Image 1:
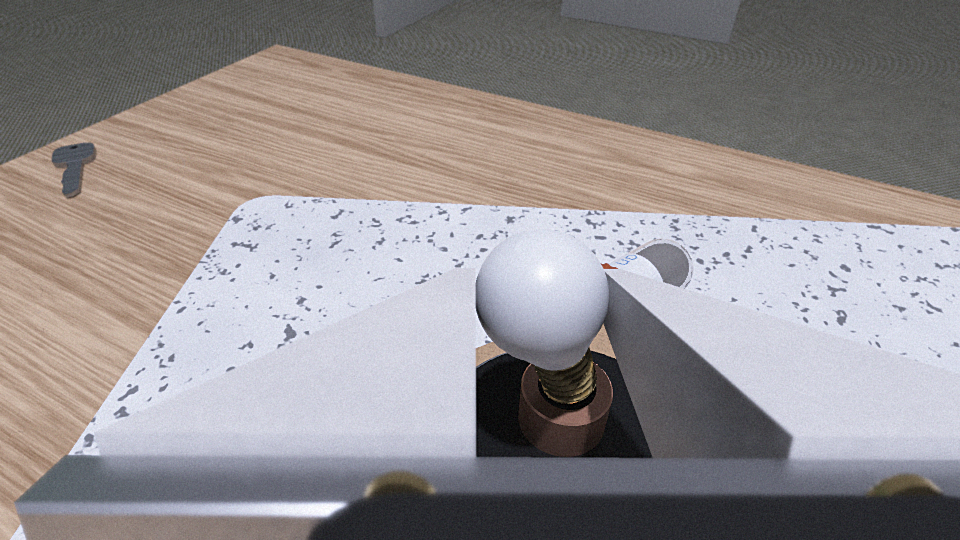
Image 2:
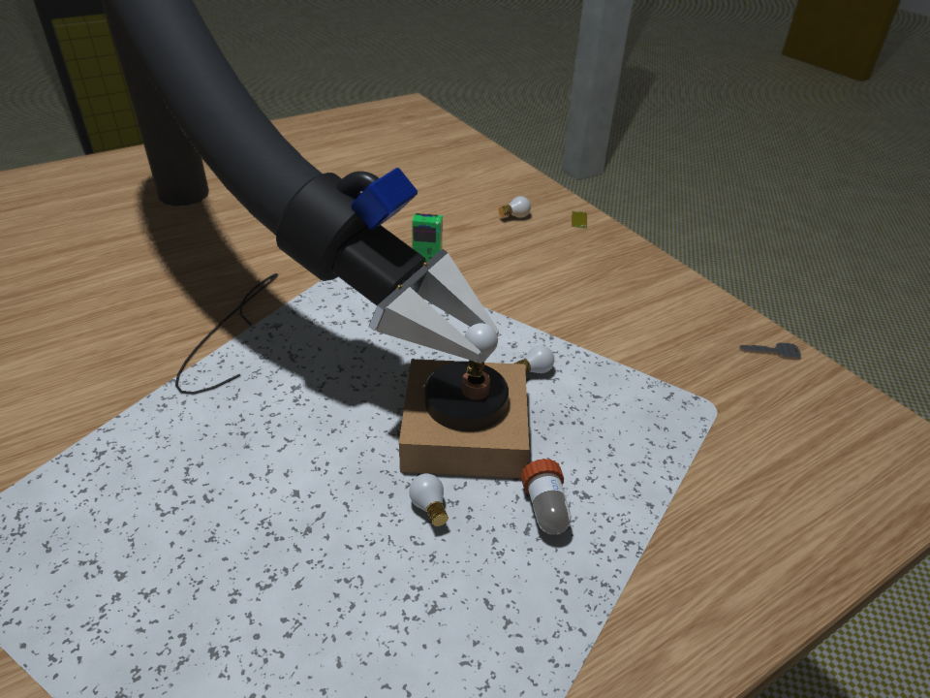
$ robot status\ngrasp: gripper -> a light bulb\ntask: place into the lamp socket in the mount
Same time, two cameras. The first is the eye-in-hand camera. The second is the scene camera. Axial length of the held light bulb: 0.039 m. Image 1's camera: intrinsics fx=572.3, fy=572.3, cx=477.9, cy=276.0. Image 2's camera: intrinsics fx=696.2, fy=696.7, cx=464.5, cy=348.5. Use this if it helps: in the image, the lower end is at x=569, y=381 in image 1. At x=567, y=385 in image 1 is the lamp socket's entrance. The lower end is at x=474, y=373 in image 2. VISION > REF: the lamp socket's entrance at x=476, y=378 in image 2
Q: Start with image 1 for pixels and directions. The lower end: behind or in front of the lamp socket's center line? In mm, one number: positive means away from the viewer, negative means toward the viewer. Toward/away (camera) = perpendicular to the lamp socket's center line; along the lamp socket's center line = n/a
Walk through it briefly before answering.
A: Image 1: lower end at x=569, y=381, lamp socket at x=567, y=385
Image 2: lower end at x=474, y=373, lamp socket at x=476, y=378
Let g be the gap along the axis, d the offset away from image 1's camera, and s the offset to the right in image 1
s ≈ 0.4 mm
In image 1 it looks 1.0 mm out along the axis: 0.63 g + 0.78 d = 1.0
In image 2 it looks 3.6 mm out along the axis: 0.74 g - 0.44 d - 0.5 s = 3.6
Solving: g = 4.0 mm, d = -1.9 mm
So: -1.9

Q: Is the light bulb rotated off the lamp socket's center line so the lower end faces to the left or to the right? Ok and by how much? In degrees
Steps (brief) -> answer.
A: Lower end at x=569, y=381
30 mm back along its center line: x=536, y=282
If it were straight, that would be at x=589, y=274
The difference has a component of 50.4 px to the left
At about 5.67 px/mm, that's 50.4 / 5.67 = 8.9 mm
Its top leans asin(8.9 / 30) = 17° that way, so its lower end points to the right
So: 17 degrees right
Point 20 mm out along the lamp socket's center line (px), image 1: x=578, y=321
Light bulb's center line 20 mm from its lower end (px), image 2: x=479, y=348
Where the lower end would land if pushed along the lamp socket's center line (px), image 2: x=474, y=377
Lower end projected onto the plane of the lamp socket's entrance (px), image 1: x=567, y=393
